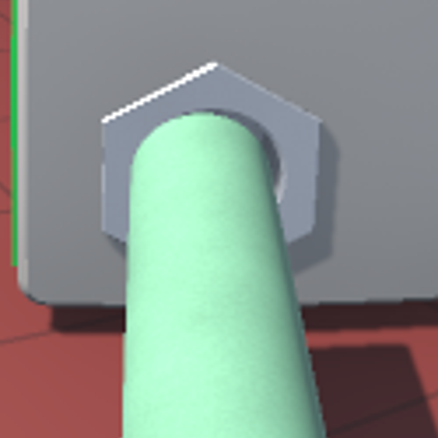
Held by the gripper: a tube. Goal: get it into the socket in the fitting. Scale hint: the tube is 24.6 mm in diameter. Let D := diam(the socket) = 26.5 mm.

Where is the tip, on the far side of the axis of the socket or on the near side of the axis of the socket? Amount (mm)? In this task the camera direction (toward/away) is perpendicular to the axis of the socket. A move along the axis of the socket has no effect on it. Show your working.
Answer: Tip at (200, 177), socket at (211, 178)
Gap along the axis ≈ 11.0 mm
Pushed straight in, it lands at (196, 153)
Its miss has a component of 27.3 px to the near side
Scale that way ≈ 4.85 px/mm
Offset = 27.3 / 4.85 = 5.6 mm
Answer: Near side, 5.6 mm
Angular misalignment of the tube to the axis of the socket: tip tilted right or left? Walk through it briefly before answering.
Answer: Tip at (200, 177)
50 mm back along its center line: (213, 319)
If it were straight, that would be at (227, 317)
The difference has a component of 14.3 px left
At about 7.08 px/mm, that's 14.3 / 7.08 = 2.0 mm
Its rear end leans asin(2.0 / 50) = 2° that way, so its tip points right
Answer: Right
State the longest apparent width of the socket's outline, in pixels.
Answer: 143 px
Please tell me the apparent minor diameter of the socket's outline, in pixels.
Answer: 126 px
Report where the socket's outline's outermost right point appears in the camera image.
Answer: (281, 164)
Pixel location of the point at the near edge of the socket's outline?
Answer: (198, 114)
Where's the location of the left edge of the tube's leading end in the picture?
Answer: (132, 188)
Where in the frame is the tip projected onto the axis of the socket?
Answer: (216, 203)
